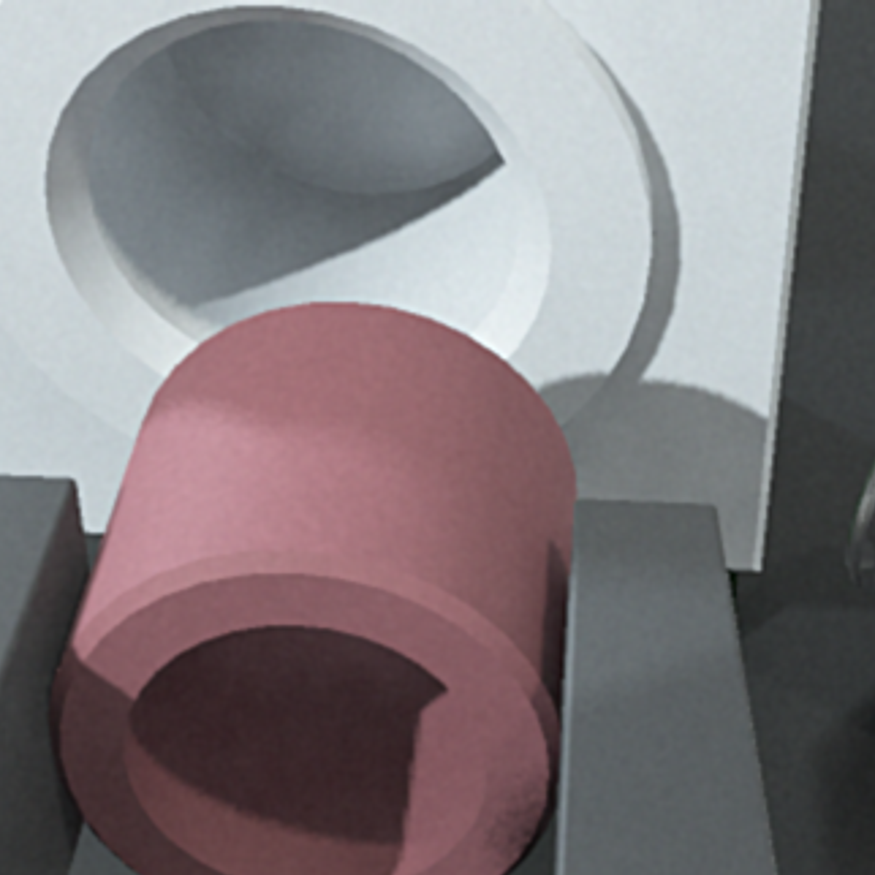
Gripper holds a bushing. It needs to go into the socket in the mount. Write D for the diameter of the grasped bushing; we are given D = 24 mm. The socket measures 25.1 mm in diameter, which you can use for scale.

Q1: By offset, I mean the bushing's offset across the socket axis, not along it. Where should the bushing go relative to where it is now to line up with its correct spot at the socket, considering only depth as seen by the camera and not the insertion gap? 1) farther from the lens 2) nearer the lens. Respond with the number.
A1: 2
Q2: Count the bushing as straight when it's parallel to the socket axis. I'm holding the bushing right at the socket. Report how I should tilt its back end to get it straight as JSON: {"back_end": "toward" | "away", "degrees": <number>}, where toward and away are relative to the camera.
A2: {"back_end": "away", "degrees": 7.7}
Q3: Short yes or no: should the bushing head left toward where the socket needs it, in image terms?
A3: Yes
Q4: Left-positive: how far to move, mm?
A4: 6 mm
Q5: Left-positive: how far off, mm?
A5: -6 mm
